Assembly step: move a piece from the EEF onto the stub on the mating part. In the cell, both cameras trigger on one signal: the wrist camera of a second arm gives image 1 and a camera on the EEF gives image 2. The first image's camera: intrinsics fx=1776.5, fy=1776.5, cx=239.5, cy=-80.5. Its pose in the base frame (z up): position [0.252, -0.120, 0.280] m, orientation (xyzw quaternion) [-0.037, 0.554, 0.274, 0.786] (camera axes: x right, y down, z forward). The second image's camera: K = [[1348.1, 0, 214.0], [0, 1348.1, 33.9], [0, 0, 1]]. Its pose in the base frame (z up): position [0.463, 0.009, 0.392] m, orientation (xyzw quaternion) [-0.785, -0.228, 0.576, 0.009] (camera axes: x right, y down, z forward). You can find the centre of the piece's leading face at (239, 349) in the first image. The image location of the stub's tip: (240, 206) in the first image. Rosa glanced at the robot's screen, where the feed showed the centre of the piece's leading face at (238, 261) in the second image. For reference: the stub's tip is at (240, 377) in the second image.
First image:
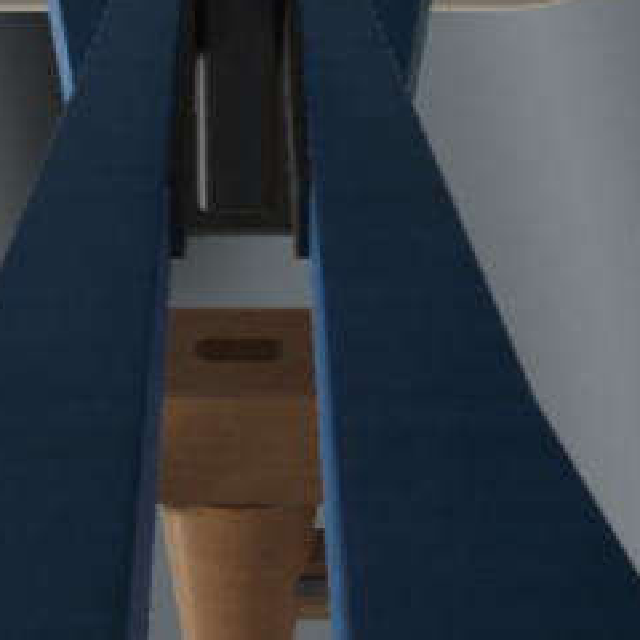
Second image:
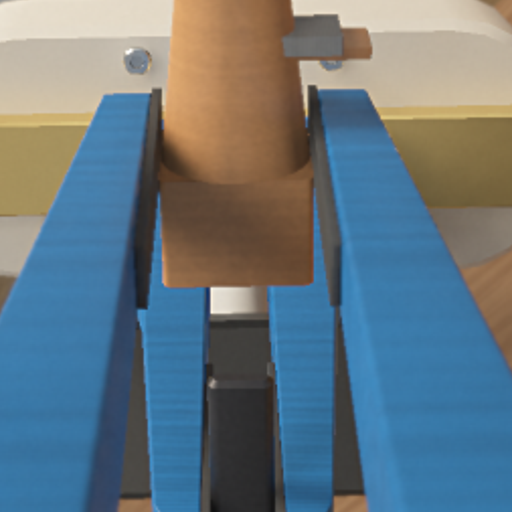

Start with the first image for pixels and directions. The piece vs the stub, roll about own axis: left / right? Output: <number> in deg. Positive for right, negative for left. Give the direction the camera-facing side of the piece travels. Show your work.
Across its leading end, its midline runs from (147, 349) to (331, 349)
Matched to the stub, that would run from (147, 349) to (331, 349)
So it's rolled about 0°
Final answer: 0

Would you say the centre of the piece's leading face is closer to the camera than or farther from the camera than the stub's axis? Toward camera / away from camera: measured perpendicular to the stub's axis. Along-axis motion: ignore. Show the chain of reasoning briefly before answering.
Leading end at (239, 349), stub at (240, 206)
Gap along the axis ≈ 9.8 mm
Pushed straight on, it lands at (239, 249)
Its miss has a component of 42.8 px closer to the camera
Scale that way ≈ 8.45 px/mm
Offset = 42.8 / 8.45 = 5.1 mm
Final answer: Closer
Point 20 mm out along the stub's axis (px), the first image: (240, 400)
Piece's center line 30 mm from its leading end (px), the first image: (239, 616)
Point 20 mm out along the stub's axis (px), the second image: (237, 192)
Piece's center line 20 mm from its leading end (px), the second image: (234, 71)
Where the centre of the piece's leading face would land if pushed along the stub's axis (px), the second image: (239, 346)
